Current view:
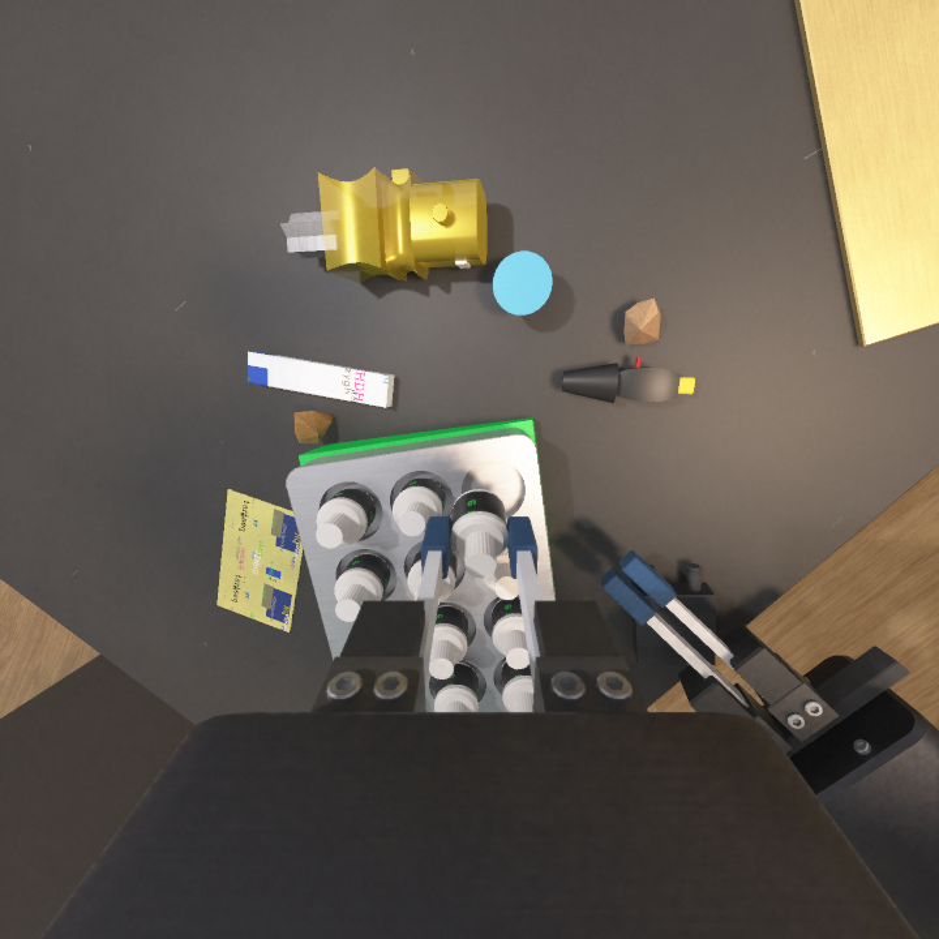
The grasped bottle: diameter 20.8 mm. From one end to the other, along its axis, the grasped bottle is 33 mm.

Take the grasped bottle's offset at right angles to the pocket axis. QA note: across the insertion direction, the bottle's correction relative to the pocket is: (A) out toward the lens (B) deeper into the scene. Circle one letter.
A
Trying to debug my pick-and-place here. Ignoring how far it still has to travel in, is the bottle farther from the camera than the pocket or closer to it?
Farther
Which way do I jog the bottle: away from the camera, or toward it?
toward
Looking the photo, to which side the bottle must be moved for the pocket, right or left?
Right
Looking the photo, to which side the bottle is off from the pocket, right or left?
Left
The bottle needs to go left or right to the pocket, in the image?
Right
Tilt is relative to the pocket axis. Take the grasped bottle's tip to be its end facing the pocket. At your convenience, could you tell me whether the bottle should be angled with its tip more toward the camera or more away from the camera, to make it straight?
Away
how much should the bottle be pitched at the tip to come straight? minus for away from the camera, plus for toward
-15°
